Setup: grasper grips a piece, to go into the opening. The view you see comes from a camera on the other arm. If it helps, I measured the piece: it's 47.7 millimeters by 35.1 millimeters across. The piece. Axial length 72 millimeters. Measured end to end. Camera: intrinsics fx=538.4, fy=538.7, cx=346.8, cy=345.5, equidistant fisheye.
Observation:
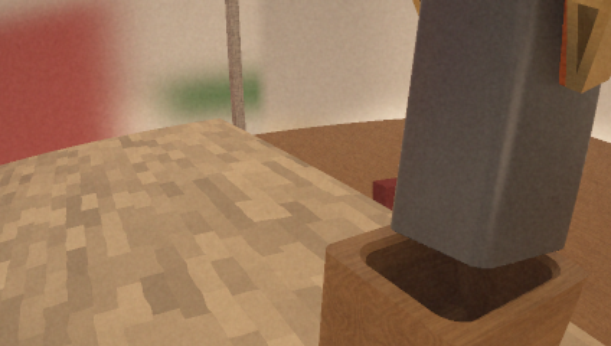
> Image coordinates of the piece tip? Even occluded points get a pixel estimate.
[481, 236]
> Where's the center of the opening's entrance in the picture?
[465, 259]
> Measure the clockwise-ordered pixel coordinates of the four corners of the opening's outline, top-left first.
[356, 251], [470, 213], [562, 268], [457, 324]
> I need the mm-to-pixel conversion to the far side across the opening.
1.7
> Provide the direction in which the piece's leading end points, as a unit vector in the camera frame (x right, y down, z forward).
[-0.10, 0.86, 0.51]
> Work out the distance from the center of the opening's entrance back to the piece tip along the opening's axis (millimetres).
6 mm
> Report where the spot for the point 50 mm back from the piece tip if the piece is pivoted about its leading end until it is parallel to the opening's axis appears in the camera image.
[520, 70]
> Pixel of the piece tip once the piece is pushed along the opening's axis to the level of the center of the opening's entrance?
[477, 255]
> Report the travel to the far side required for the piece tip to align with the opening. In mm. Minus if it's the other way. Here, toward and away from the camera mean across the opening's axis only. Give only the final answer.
-4
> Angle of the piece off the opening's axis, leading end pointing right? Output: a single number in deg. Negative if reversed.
2
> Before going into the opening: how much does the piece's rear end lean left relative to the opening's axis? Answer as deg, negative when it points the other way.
2
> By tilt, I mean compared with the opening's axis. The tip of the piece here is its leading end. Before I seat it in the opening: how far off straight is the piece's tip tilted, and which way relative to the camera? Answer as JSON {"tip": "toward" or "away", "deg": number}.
{"tip": "toward", "deg": 10}
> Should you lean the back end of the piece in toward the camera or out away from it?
toward
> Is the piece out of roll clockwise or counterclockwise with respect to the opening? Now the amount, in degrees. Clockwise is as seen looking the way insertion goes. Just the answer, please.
0 degrees
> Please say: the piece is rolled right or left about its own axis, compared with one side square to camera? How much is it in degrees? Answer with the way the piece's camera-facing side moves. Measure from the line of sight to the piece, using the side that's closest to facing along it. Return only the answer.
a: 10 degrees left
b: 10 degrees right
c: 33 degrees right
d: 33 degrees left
d
